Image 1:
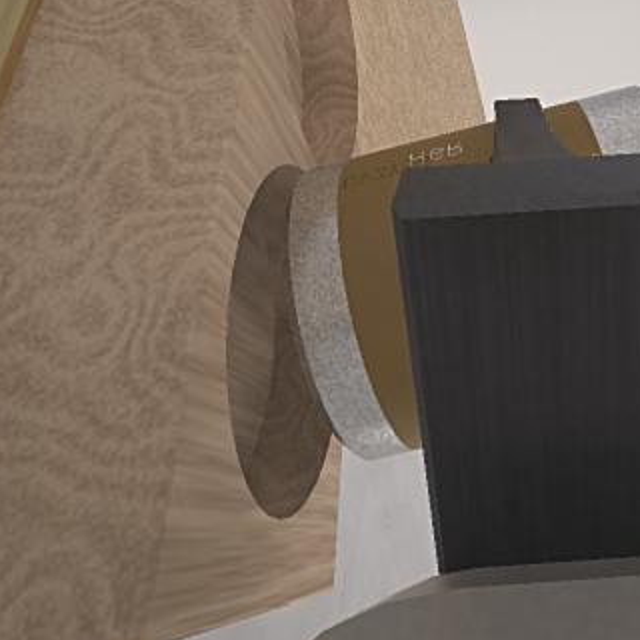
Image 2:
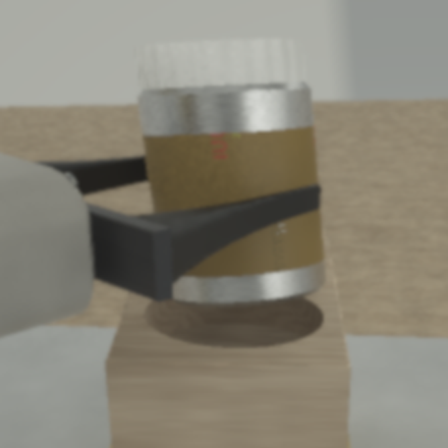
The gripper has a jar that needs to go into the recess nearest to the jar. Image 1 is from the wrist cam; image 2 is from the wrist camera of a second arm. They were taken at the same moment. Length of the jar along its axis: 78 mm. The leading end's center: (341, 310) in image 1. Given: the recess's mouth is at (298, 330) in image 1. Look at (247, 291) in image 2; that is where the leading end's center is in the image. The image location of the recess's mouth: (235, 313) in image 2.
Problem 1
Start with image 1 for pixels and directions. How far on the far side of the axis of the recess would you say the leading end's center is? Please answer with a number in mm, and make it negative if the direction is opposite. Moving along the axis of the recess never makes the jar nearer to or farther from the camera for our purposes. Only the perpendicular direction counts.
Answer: 5

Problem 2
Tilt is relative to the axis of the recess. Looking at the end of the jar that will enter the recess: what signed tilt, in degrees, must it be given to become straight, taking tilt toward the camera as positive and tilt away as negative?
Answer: 3°

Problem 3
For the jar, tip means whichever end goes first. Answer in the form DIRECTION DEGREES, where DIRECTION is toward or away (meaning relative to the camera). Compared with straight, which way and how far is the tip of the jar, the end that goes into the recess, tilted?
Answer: away 3

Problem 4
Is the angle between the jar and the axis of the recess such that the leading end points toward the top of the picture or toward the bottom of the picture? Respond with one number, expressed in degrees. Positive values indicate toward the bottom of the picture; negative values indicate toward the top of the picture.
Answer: 11
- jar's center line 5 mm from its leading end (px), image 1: (366, 303)
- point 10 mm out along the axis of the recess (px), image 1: (354, 327)
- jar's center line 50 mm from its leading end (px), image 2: (230, 137)
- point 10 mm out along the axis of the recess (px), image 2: (235, 285)
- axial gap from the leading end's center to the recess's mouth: 6 mm
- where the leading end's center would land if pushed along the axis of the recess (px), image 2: (247, 309)
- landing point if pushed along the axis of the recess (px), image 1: (307, 312)

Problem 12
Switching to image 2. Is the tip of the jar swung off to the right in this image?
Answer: Yes.

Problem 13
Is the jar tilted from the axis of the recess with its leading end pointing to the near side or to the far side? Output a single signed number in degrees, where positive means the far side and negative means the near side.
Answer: -9

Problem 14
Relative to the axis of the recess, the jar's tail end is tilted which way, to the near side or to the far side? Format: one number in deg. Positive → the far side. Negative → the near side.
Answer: 9
